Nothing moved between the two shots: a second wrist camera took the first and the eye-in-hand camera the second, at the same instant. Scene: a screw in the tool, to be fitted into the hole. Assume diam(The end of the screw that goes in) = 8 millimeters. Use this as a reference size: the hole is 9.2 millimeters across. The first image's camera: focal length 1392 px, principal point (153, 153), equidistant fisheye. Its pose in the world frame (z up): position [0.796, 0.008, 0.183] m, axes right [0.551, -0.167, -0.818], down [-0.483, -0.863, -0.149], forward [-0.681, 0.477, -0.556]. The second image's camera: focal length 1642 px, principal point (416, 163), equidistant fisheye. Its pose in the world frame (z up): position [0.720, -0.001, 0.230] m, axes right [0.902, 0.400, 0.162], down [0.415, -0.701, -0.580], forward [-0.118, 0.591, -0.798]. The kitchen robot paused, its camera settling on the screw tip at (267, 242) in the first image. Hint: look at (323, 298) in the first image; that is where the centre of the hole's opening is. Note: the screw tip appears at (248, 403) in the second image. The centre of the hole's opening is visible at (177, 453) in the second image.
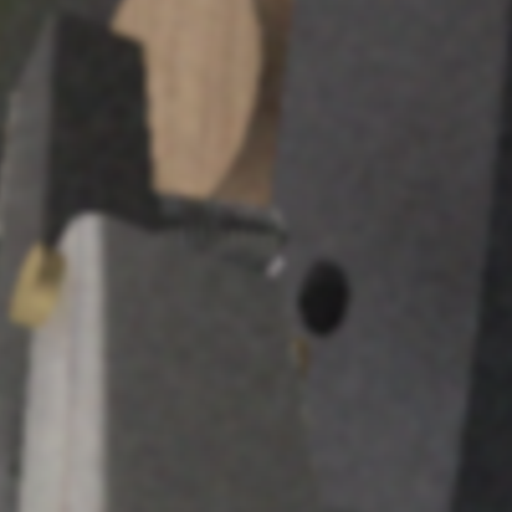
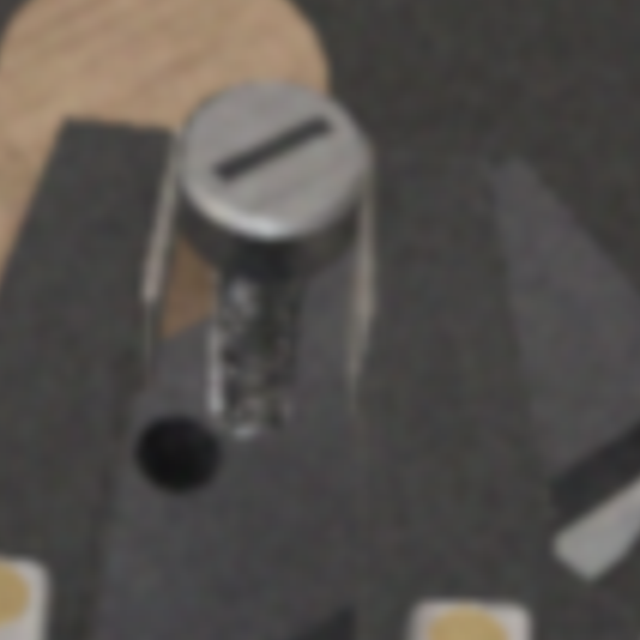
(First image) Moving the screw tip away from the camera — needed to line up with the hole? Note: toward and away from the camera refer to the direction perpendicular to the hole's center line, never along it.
yes
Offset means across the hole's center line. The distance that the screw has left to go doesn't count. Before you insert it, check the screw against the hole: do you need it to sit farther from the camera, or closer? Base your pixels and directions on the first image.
Farther
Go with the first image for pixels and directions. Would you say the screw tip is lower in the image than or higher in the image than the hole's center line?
higher
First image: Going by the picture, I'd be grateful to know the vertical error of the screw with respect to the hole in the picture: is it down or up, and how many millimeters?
Up, 5 mm
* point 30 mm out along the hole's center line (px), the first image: (106, 272)
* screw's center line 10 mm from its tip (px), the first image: (191, 232)
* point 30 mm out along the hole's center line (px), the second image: (190, 307)
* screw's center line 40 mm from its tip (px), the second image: (273, 151)
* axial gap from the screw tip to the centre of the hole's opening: 12 mm
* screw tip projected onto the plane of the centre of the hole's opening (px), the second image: (239, 456)
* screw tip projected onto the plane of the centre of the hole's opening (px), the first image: (349, 254)
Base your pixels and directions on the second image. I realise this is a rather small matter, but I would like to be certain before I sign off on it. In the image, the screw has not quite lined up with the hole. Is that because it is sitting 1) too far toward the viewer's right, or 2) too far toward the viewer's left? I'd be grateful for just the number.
1
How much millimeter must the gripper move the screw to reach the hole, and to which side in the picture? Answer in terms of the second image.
6 mm to the left
